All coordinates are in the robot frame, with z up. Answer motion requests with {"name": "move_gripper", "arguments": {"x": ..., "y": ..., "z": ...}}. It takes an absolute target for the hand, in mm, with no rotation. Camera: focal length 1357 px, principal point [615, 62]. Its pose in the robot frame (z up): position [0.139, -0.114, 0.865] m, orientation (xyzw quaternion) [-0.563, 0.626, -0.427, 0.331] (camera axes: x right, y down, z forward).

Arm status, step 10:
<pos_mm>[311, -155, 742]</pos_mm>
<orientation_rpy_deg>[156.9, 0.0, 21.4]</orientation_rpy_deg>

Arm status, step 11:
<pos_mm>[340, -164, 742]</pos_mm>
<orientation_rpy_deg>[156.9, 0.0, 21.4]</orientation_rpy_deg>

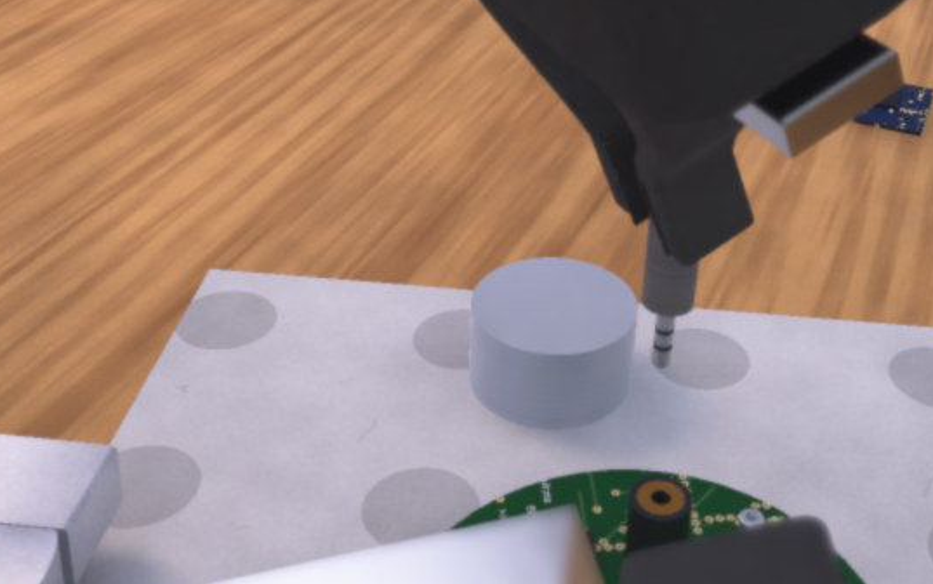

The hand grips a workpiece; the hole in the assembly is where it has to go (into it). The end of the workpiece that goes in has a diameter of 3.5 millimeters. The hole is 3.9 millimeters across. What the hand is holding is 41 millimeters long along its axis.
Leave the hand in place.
{"name": "move_gripper", "arguments": {"x": 340, "y": -164, "z": 742}}

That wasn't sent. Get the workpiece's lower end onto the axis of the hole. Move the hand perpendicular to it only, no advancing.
{"name": "move_gripper", "arguments": {"x": 334, "y": -165, "z": 742}}
